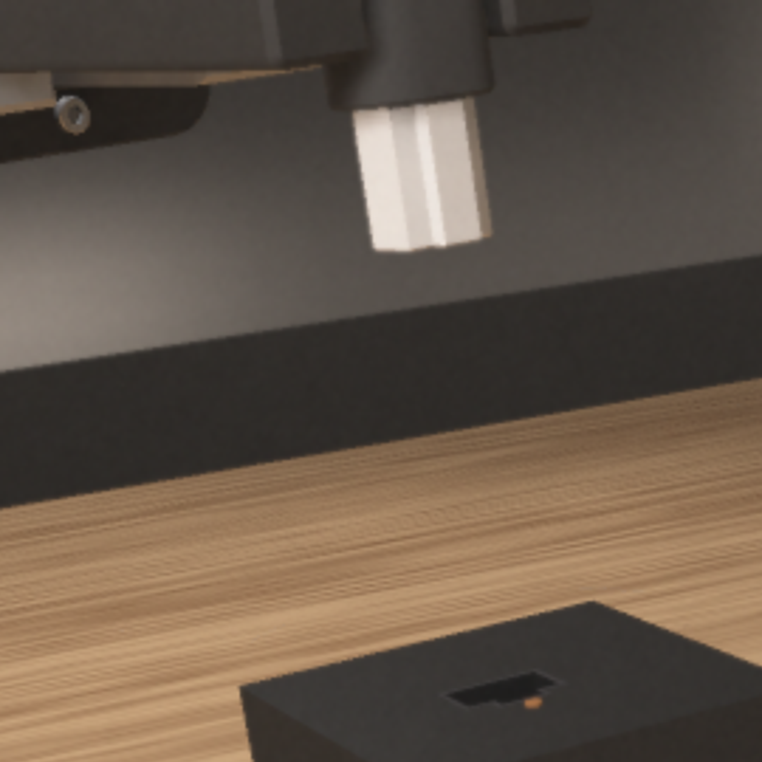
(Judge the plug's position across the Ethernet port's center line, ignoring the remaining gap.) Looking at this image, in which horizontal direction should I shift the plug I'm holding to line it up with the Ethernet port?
To the right.

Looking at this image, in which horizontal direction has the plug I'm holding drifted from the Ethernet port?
To the left.

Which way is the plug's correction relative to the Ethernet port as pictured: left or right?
Right
